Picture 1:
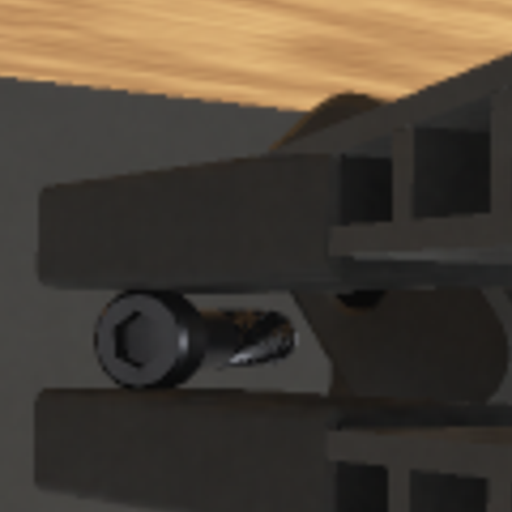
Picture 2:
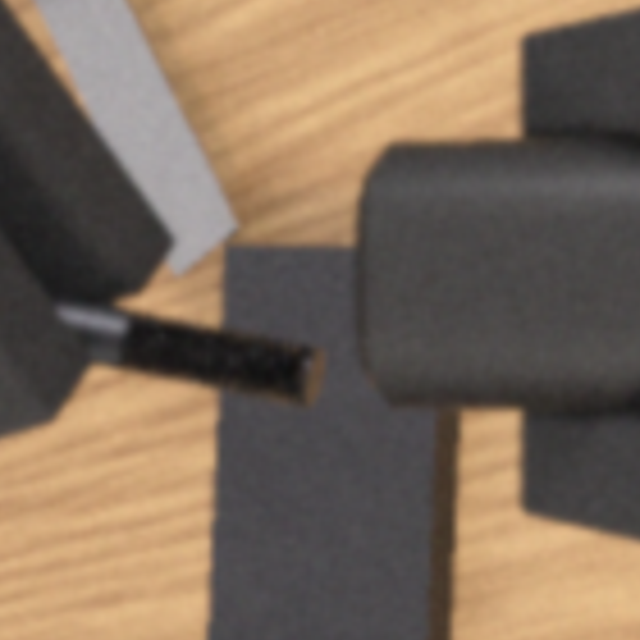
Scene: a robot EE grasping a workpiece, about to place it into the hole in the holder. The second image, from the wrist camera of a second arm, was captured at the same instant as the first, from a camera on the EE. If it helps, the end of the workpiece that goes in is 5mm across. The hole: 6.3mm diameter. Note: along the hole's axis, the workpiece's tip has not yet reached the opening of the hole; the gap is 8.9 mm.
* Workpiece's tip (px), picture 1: (272,337)
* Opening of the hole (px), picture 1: (355,275)
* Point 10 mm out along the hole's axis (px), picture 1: (295,271)
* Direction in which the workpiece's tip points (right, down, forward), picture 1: [0.41, 0.01, 0.91]
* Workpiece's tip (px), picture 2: (315,378)
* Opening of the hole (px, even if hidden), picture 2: (440,297)
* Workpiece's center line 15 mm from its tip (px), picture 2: (125,339)
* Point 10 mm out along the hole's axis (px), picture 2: (317,297)
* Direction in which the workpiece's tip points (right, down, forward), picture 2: [0.98, 0.19, -0.07]
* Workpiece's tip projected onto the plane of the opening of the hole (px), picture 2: (427,379)
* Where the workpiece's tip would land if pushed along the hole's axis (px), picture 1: (326,338)

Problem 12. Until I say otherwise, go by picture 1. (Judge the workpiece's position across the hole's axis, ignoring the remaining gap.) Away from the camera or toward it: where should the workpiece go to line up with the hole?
Toward it

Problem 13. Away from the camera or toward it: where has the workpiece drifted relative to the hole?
Away from it

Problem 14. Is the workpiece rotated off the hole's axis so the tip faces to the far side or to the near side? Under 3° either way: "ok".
Far side

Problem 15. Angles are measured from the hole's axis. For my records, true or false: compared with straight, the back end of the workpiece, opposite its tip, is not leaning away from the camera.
True

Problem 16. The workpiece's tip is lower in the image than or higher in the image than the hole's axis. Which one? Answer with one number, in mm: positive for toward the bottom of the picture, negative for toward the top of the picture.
6.0

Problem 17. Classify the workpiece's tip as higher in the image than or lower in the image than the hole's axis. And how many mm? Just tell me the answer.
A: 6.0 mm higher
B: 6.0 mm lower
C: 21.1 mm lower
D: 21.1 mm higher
B

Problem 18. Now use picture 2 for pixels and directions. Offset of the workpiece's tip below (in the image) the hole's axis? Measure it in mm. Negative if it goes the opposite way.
6.1

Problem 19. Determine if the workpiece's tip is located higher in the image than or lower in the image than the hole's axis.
Lower

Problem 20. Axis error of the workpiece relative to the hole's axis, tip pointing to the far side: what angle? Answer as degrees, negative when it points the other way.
10

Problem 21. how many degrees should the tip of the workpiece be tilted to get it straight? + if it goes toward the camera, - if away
+10°
